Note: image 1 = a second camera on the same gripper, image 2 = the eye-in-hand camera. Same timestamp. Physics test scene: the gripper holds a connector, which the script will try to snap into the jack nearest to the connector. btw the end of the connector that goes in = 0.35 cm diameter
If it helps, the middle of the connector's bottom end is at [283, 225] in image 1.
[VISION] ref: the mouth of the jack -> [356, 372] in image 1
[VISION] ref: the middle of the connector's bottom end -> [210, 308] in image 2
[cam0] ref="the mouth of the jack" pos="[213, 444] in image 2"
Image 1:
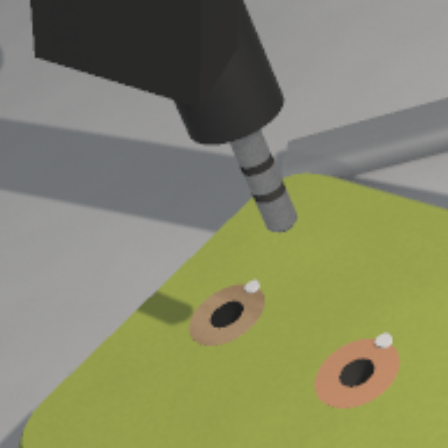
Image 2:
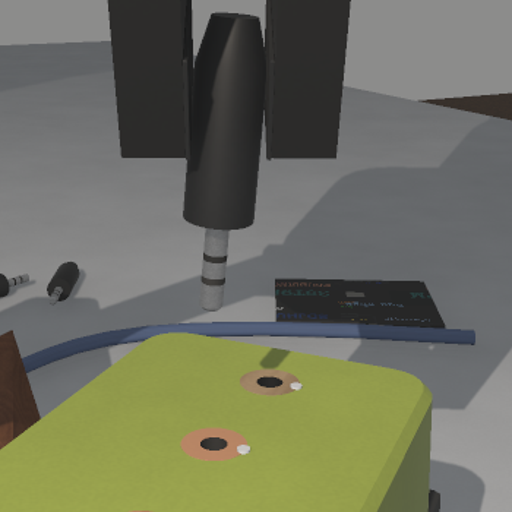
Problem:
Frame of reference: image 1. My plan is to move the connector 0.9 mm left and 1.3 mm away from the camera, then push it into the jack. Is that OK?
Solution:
Not yet. Tilt the connector's upper end 5 degrees left, pivoting on its lower end. Then make that move, and slide it straight in.
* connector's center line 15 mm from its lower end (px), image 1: [232, 107]
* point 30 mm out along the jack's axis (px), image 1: [242, 168]
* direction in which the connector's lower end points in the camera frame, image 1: [0.38, 0.86, 0.33]
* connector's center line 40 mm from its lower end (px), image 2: [233, 41]
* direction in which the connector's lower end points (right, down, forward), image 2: [-0.08, 0.98, 0.19]
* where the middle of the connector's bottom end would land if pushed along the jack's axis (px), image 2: [210, 448]
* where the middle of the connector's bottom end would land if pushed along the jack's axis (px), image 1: [367, 375]
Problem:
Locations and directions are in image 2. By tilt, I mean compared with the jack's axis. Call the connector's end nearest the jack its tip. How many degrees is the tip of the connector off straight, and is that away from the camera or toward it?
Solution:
3°, away from the camera
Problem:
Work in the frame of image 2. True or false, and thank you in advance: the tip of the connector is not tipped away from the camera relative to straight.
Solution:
False
